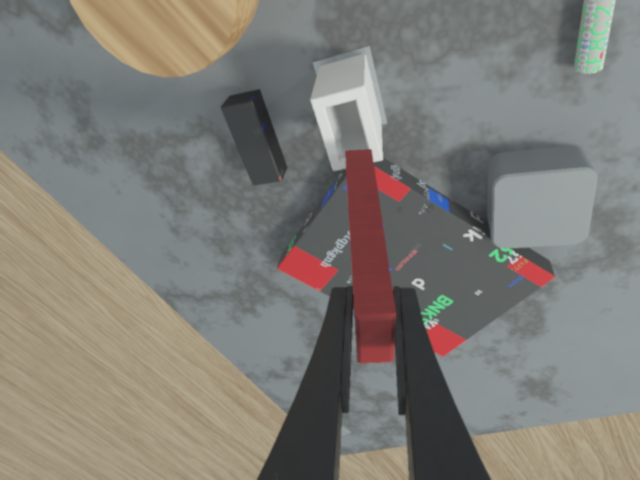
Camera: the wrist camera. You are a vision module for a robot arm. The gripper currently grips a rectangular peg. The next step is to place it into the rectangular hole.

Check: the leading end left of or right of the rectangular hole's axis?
right
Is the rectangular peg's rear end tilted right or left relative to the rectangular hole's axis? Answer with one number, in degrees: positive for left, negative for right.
-5
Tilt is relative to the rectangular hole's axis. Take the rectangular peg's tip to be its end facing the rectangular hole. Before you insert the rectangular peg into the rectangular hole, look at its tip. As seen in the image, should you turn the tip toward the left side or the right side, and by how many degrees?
The right side, 5 degrees
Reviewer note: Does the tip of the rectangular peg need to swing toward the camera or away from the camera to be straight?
The tip needs to swing 3° away from the camera.
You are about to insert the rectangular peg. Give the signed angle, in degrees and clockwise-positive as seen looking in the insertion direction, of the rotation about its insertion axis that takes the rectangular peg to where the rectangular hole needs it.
-13°
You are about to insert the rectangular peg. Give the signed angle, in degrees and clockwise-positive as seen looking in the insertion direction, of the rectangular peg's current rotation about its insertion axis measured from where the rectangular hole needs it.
+13°
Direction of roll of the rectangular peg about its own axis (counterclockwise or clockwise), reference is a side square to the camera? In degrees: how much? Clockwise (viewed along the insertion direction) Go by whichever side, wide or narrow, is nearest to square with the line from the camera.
clockwise, 4 deg
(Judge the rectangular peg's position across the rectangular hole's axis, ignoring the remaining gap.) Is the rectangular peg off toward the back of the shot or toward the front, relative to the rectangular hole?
Toward the back
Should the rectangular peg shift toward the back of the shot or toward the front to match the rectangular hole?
Toward the front
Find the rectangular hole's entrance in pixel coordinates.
(347, 131)
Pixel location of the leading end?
(358, 171)
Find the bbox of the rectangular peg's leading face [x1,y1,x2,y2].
[347, 150, 368, 190]
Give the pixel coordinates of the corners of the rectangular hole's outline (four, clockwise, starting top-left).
(324, 108), (355, 100), (369, 153), (340, 159)
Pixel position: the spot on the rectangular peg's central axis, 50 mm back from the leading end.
(366, 252)
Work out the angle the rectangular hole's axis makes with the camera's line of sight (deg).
25 deg
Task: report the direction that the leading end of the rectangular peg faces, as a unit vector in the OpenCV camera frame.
[0.01, -0.66, 0.75]
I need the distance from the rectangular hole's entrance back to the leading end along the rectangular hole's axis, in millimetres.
2.9 mm
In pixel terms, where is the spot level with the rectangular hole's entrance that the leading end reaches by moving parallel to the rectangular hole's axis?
(358, 167)
